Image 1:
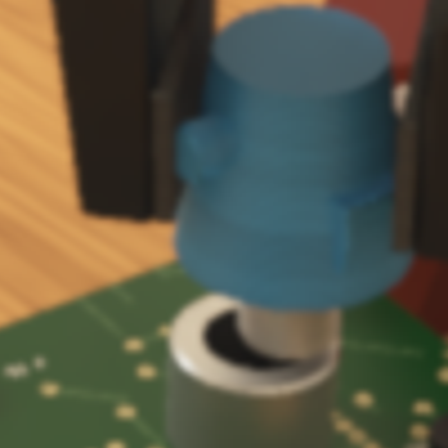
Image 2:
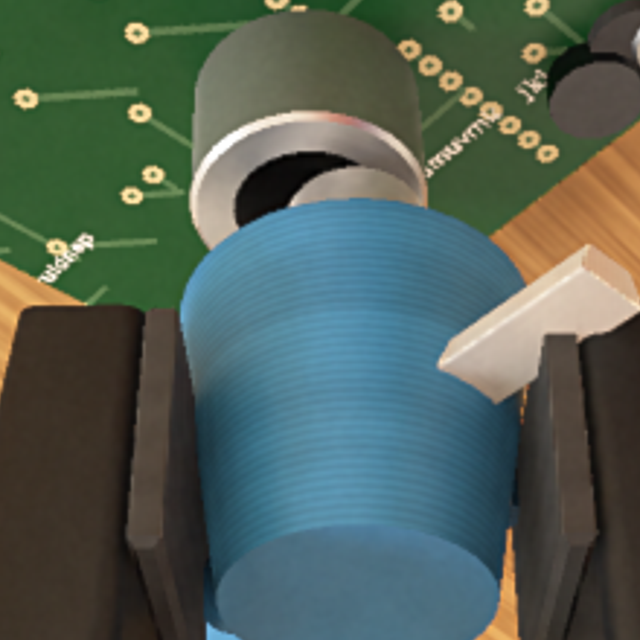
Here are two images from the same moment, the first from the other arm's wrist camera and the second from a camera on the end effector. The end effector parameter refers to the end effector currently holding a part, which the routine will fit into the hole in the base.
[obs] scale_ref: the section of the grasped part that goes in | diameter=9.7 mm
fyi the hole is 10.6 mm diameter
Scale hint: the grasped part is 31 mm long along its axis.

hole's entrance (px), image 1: x=256, y=338
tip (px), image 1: x=289, y=330
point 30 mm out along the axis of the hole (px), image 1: x=277, y=70
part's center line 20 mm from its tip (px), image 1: x=297, y=154
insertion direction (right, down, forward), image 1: [-0.08, 0.75, 0.65]
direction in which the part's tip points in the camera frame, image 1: [-0.04, 0.76, 0.65]
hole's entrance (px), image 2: x=309, y=210
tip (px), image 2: x=355, y=218
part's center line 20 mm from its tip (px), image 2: x=357, y=447
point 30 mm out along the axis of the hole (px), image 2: x=321, y=573
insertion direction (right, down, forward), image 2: [-0.04, -0.80, 0.60]
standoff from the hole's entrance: 1.3 mm
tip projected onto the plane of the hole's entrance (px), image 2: x=355, y=205
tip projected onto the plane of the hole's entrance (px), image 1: x=289, y=341

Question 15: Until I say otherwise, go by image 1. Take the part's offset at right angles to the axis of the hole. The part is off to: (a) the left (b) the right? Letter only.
b

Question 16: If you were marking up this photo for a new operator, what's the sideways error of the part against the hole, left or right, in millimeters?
Right, 3.2 mm

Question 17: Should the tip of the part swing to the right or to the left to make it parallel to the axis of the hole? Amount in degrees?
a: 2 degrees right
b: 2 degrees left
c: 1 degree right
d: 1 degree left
b

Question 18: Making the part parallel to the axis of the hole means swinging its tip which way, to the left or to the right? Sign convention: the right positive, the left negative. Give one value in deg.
-2

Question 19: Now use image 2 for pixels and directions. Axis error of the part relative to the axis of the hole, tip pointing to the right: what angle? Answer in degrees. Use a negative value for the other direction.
2

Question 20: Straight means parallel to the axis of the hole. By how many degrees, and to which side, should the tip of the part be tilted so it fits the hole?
2° to the left
